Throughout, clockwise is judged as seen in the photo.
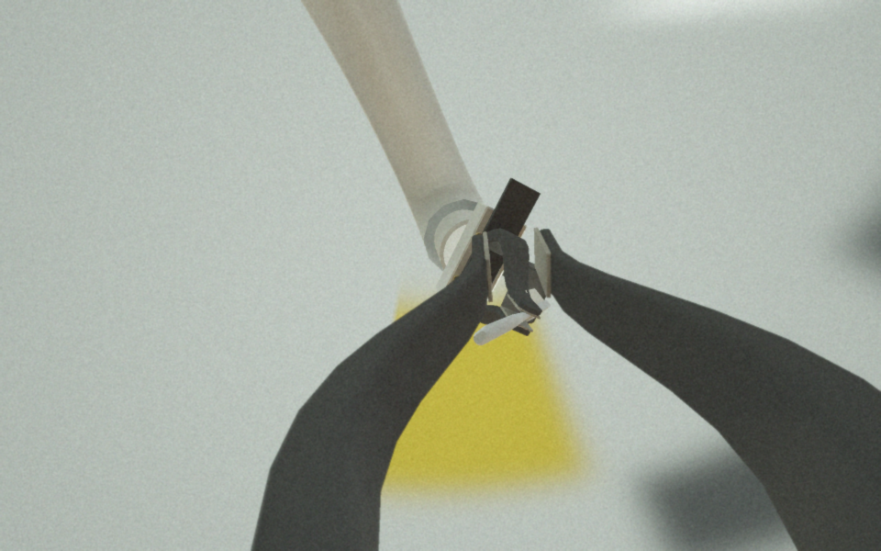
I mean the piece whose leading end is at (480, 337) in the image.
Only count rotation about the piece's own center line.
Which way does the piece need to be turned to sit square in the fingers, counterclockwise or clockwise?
counterclockwise
